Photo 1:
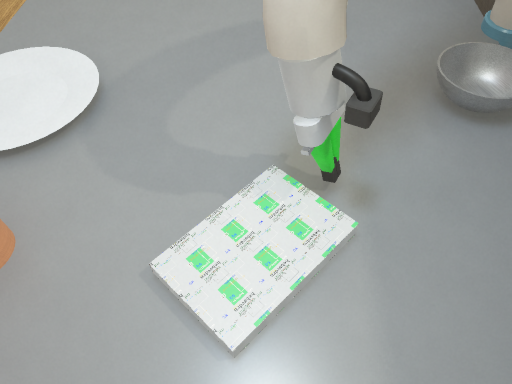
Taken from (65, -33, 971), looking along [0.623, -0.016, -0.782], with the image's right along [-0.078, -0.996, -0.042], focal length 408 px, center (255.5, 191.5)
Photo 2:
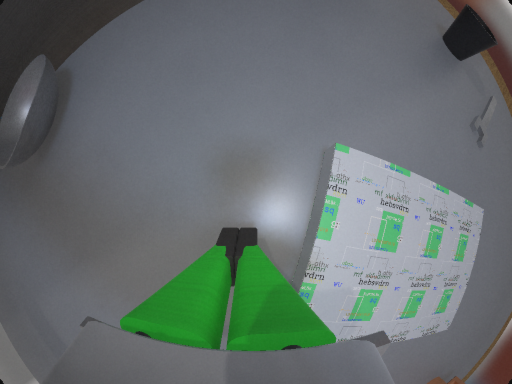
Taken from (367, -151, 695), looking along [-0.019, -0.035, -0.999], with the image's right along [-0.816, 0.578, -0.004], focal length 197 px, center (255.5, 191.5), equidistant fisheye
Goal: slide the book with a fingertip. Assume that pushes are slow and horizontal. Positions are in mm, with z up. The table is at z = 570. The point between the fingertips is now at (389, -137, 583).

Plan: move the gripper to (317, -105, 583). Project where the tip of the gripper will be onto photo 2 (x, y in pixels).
(364, 212)

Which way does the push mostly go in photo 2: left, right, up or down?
right

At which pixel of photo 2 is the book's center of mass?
(414, 266)

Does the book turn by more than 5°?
Yes
